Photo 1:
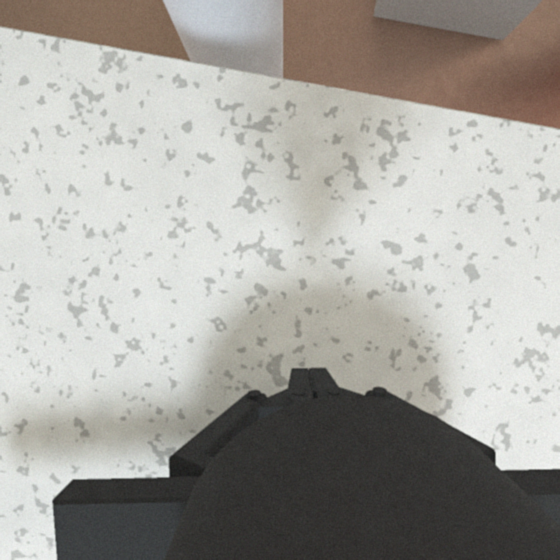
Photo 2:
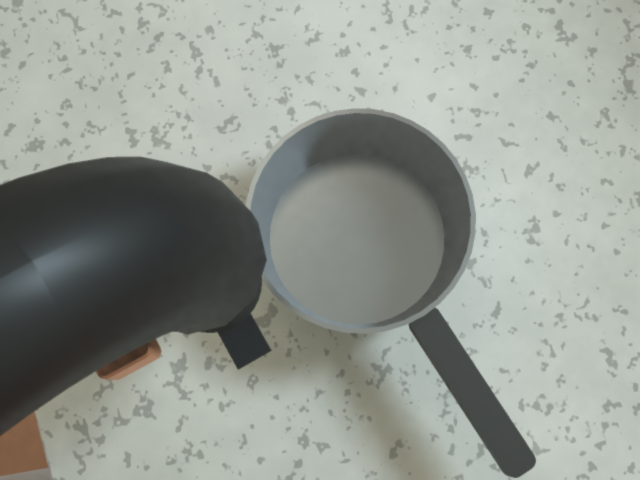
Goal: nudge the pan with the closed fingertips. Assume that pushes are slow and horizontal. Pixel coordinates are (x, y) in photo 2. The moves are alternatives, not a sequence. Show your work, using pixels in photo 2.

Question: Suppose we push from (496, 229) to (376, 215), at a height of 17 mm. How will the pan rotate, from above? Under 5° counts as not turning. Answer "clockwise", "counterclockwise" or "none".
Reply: Center of mass: (362, 238)
Looking along the push, its line passes 20 mm right of the center of mass.
Pushing on the right turns it counterclockwise.
Answer: counterclockwise

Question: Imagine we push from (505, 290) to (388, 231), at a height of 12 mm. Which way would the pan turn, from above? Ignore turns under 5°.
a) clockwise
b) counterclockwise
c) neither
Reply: Center of mass: (362, 238)
Looking along the push, its line passes 17 mm right of the center of mass.
Pushing on the right turns it counterclockwise.
Answer: b

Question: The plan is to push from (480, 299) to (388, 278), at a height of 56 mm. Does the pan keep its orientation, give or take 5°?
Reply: Center of mass: (362, 238)
Looking along the push, its line passes 30 mm left of the center of mass.
Pushing on the left turns it clockwise.
Answer: No.
